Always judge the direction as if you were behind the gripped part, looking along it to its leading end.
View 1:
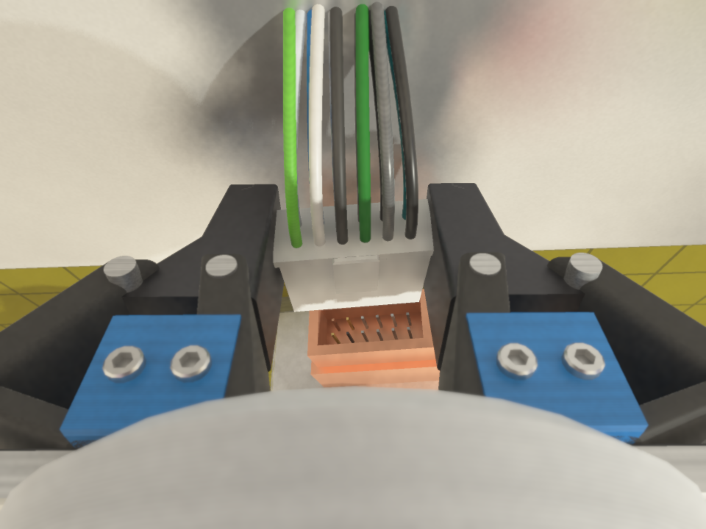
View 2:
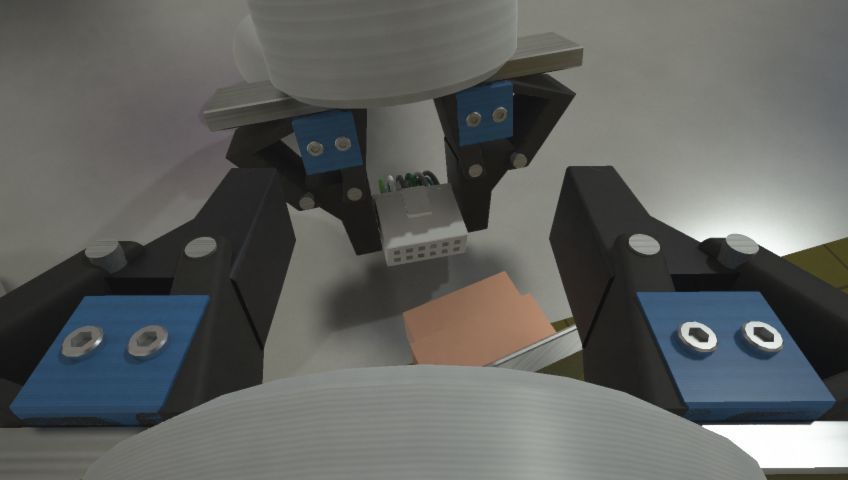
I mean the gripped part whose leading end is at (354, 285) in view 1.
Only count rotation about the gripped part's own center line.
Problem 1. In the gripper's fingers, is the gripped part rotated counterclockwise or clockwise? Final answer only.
Counterclockwise
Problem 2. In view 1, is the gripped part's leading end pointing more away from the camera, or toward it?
Away
